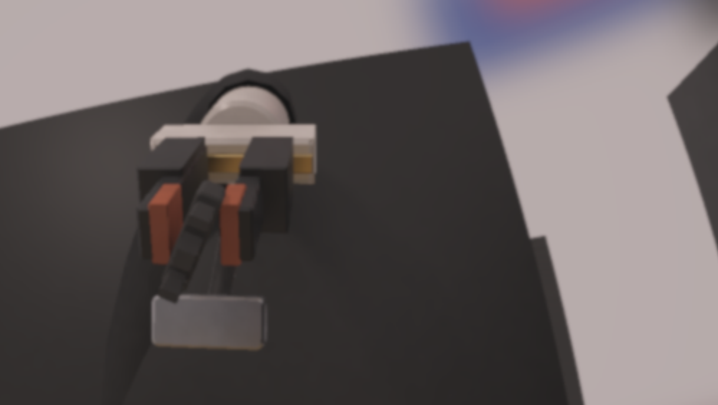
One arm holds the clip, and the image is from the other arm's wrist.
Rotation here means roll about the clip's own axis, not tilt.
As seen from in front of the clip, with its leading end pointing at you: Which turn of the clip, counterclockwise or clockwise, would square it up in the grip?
Counterclockwise
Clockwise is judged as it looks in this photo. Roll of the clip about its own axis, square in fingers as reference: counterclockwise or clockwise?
Clockwise
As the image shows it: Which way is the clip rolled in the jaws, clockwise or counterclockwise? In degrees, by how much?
Clockwise, 24°
